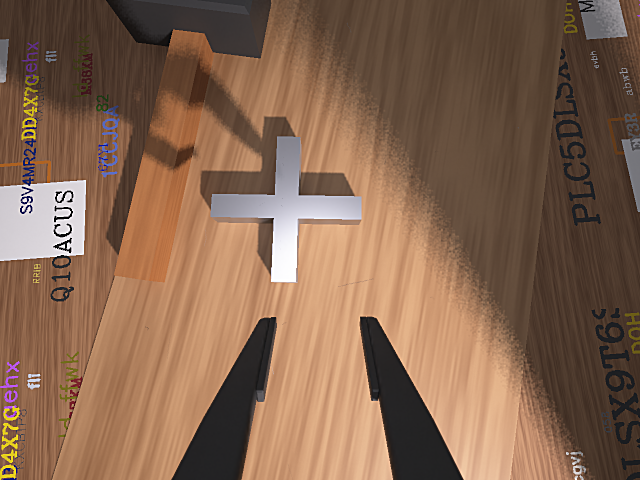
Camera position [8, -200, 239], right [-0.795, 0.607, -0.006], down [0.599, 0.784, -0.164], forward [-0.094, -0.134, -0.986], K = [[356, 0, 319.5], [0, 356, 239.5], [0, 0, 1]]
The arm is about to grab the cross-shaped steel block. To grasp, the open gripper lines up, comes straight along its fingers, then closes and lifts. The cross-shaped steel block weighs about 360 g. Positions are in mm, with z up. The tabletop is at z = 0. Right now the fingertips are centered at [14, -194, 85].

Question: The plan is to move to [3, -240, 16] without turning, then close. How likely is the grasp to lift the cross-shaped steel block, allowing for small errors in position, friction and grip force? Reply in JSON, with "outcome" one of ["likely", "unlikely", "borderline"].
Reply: {"outcome": "borderline"}

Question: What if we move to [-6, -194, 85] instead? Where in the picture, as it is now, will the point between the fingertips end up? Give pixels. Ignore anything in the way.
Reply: [356, 290]

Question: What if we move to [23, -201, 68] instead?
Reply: [294, 316]

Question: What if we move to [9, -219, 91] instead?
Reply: [292, 263]

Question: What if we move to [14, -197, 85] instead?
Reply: [312, 313]

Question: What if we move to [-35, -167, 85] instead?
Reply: [448, 299]

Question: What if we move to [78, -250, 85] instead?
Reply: [119, 304]

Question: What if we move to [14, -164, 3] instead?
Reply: [347, 350]

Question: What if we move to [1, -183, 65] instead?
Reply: [354, 318]
